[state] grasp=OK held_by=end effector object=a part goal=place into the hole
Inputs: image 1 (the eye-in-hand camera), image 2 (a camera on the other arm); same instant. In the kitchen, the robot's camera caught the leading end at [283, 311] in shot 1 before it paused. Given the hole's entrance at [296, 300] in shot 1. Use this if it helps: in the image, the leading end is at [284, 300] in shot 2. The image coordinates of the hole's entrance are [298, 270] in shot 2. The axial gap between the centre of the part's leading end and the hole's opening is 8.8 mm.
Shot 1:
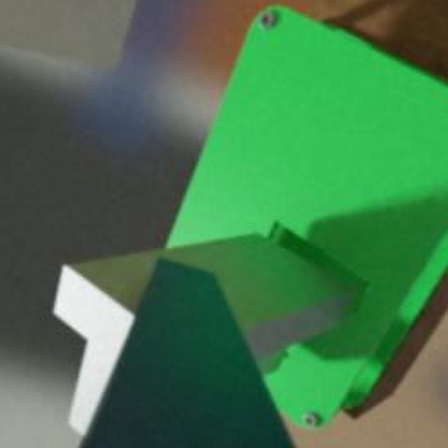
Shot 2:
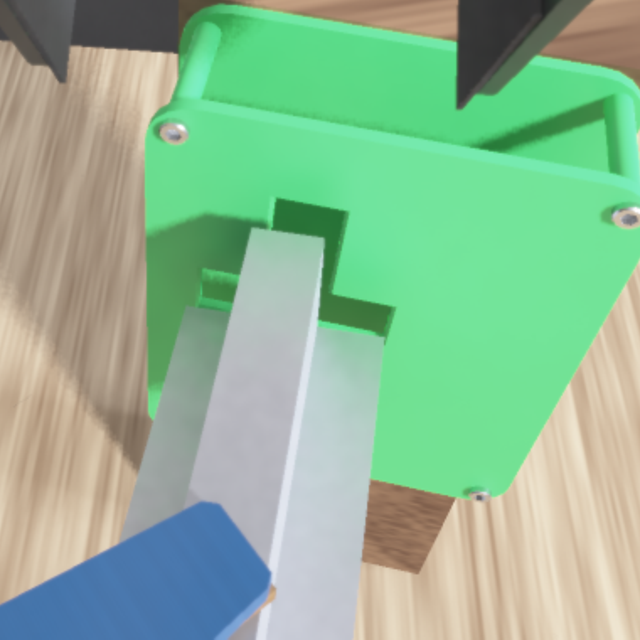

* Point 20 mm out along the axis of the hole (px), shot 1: [263, 310]
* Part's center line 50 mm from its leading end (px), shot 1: [180, 348]
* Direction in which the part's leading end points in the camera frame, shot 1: [0.61, -0.22, 0.76]
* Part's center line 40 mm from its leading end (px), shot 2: [244, 504]
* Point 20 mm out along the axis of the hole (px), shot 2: [281, 359]
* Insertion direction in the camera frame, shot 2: [0.21, -0.70, 0.68]
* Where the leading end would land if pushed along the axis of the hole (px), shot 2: [292, 263]
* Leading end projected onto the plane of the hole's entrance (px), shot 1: [297, 307]

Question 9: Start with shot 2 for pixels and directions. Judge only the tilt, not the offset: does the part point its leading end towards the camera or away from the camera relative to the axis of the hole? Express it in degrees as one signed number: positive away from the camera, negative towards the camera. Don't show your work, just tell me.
2

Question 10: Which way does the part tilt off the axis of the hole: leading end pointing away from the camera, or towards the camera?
Away

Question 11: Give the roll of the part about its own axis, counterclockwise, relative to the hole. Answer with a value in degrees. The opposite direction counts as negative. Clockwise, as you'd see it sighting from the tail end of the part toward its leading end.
4

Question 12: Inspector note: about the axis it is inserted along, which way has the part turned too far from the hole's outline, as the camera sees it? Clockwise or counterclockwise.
counterclockwise

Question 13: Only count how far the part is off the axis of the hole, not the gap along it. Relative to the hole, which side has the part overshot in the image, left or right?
Left

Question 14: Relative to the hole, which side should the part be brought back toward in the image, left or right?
Right

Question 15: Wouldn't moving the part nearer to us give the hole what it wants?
No
